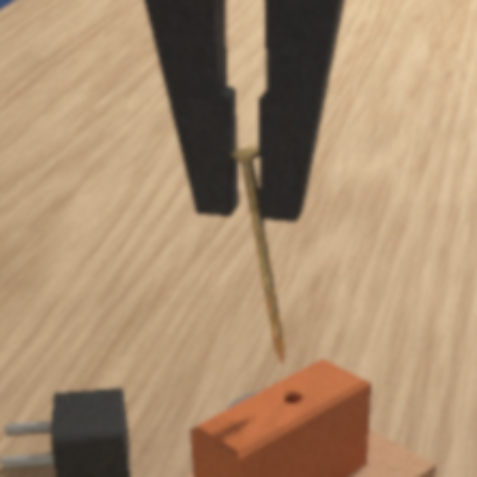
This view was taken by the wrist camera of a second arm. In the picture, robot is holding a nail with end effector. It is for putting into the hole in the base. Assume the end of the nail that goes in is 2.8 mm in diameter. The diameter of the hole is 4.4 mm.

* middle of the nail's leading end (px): (282, 363)
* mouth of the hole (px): (292, 397)
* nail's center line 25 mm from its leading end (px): (265, 266)
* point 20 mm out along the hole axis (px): (292, 325)

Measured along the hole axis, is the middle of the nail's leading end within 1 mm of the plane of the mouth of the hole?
no
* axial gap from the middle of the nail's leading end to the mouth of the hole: 9 mm
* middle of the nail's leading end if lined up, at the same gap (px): (292, 365)
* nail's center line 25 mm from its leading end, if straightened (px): (281, 267)
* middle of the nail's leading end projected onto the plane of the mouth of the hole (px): (282, 396)

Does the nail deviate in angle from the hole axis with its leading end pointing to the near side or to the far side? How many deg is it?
3° to the near side

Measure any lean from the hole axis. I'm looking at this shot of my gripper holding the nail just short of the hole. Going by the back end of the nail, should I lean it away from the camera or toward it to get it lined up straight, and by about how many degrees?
Toward the camera, 3°

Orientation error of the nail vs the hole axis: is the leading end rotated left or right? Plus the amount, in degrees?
8° right

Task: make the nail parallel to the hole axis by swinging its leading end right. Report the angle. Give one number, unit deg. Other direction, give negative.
-8
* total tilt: 9°
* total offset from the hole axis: 2 mm
